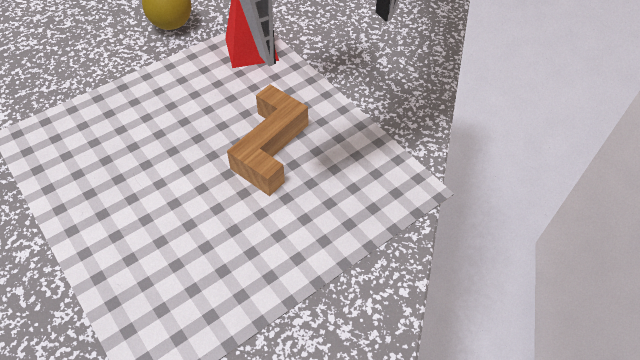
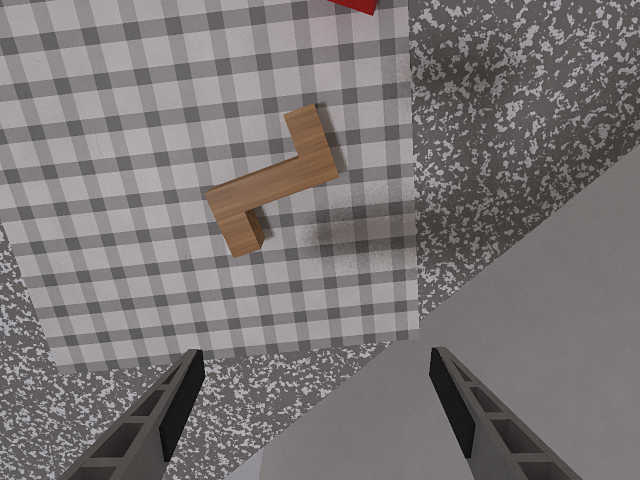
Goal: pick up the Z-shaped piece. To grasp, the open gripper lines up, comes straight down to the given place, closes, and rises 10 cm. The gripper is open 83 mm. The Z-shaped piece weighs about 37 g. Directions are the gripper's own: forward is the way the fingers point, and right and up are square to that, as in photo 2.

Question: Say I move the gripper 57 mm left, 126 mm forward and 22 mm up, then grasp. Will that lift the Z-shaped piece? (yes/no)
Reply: yes

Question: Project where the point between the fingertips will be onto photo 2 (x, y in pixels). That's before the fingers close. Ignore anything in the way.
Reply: (229, 217)

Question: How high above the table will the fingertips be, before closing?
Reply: 12 mm

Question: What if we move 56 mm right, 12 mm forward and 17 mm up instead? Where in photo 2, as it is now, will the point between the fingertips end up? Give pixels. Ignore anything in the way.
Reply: (462, 303)

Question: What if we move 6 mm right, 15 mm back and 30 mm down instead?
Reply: (335, 459)
